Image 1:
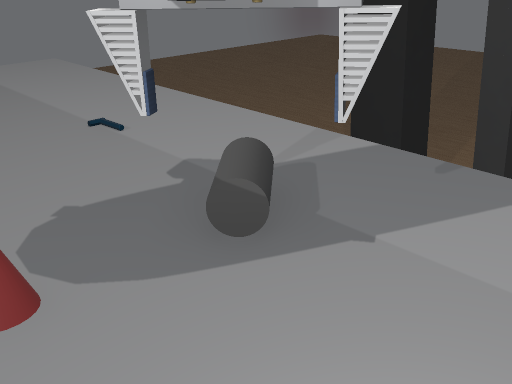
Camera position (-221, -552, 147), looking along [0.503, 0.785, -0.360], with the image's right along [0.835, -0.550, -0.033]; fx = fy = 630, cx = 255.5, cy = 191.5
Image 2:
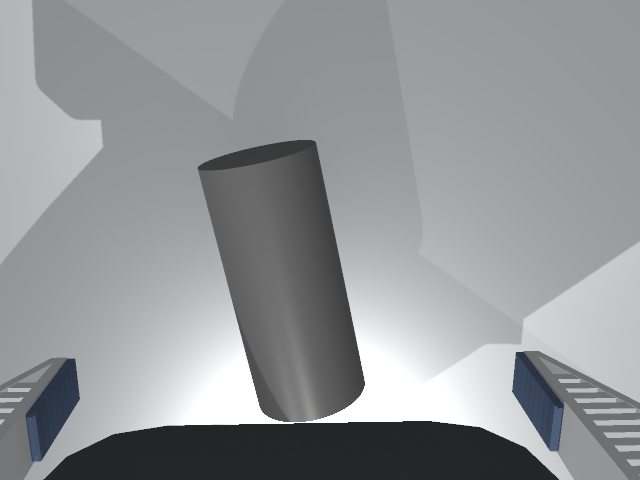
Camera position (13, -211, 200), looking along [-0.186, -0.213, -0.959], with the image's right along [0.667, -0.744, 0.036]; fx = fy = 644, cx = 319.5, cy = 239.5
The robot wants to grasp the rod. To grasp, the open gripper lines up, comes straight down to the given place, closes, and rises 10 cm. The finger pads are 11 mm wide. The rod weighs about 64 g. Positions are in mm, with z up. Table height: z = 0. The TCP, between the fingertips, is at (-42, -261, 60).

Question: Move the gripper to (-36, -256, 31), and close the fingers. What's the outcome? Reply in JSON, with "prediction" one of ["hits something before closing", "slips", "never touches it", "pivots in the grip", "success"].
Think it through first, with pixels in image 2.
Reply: Open fingertips: (110, 301) and (483, 297)
Their height above the table: 31 mm
Way in: clear.
The fingers overlap it by 4 mm from their tips.
They meet a corner or a slope.
That's too steep for friction to hold.
Answer: {"prediction": "slips"}

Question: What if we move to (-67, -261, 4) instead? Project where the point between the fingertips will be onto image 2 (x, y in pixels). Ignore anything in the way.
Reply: (248, 344)

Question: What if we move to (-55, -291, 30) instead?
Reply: (345, 411)

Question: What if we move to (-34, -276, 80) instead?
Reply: (377, 433)

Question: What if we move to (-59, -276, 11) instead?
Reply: (297, 363)

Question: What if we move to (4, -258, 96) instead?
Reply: (460, 279)

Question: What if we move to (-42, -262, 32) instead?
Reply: (301, 329)

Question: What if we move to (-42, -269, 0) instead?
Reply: (316, 302)
